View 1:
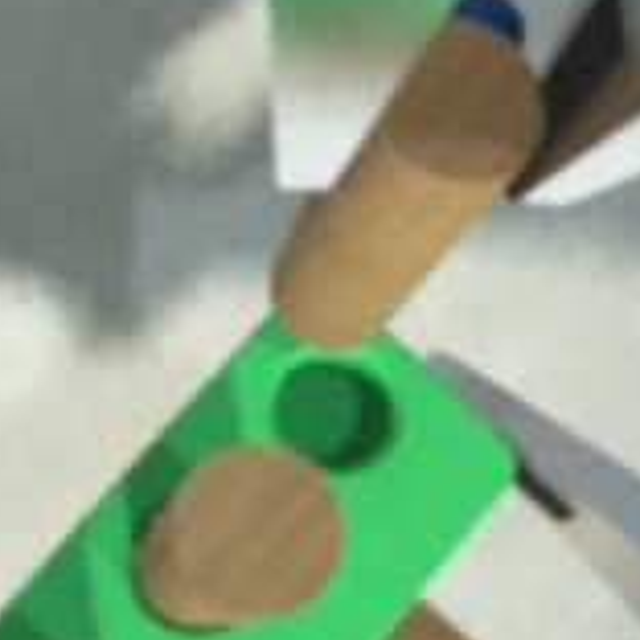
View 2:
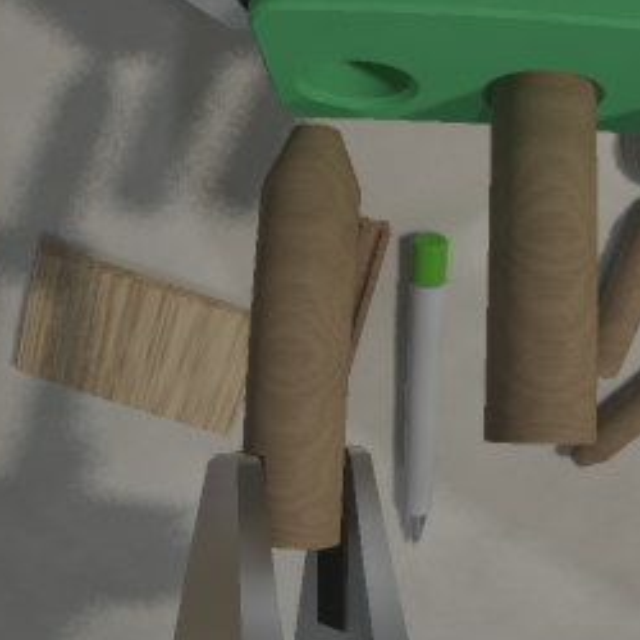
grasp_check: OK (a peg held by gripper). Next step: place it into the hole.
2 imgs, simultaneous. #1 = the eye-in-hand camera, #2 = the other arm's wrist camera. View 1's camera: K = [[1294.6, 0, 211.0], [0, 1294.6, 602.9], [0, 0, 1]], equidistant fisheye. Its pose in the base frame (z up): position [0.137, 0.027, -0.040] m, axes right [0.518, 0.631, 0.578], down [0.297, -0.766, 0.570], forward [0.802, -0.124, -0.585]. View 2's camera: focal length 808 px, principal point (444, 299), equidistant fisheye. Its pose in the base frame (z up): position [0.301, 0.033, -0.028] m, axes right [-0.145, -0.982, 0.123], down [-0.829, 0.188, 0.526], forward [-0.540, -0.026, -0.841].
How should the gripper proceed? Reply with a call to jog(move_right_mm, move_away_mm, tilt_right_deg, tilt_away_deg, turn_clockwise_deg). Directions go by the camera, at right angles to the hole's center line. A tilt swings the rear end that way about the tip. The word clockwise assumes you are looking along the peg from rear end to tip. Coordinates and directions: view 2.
jog(5.5, -10.4, 1, -2, 0)
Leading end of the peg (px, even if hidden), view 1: (317, 312)
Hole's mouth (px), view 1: (336, 407)
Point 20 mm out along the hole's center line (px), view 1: (374, 375)
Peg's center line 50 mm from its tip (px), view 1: (421, 153)
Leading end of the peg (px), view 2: (316, 131)
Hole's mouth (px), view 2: (357, 86)
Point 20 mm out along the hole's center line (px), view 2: (348, 221)
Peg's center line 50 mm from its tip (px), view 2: (292, 461)
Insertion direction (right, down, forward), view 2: [0.03, -0.99, 0.14]
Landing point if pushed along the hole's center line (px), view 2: (318, 109)
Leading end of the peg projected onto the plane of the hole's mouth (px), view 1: (311, 319)

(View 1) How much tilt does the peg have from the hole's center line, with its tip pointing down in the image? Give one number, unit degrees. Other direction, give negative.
2.3

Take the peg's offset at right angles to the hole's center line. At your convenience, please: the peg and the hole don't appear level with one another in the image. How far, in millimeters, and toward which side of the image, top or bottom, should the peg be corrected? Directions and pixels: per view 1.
Toward the bottom, 11.4 mm
